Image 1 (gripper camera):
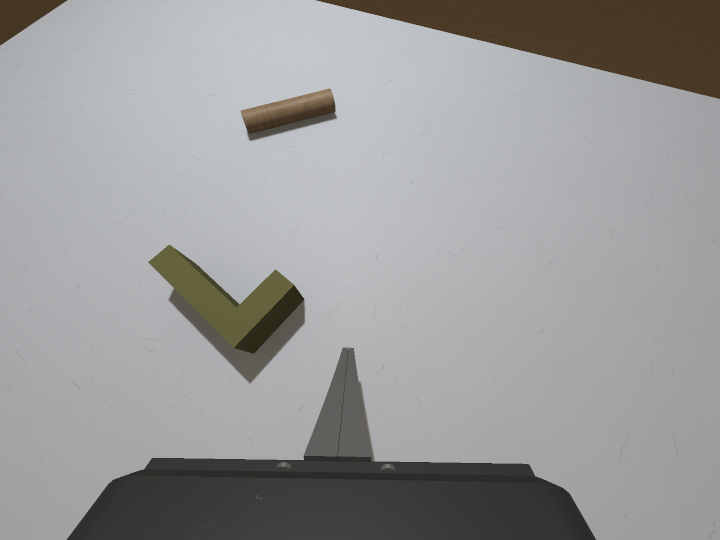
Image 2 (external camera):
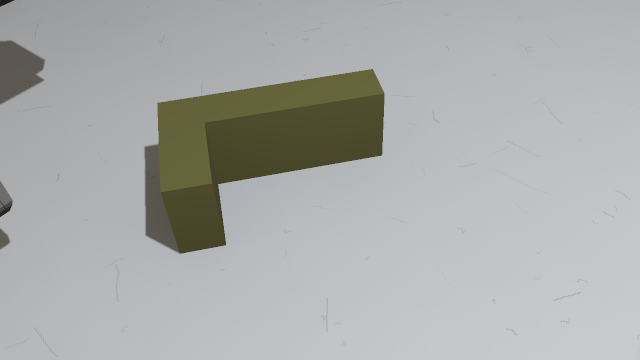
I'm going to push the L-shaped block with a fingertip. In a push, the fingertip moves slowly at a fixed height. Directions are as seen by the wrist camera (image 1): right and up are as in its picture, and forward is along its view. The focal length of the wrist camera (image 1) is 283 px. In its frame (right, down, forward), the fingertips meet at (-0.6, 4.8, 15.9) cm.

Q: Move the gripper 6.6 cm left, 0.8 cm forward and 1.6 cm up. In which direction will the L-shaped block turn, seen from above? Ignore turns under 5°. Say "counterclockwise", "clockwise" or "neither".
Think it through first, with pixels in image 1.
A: The push goes from (348, 355) to (236, 323).
In image 1, it goes mostly left.
The center of mass is at (228, 300). Projected to the push's height, it's at (222, 296).
The push's line passes below the center of mass.
Pushing left, below the center of mass, turns it clockwise.
Answer: clockwise

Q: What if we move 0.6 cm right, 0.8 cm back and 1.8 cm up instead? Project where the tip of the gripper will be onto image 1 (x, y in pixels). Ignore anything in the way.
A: (358, 326)

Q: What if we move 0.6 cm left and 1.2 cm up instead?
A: (337, 333)
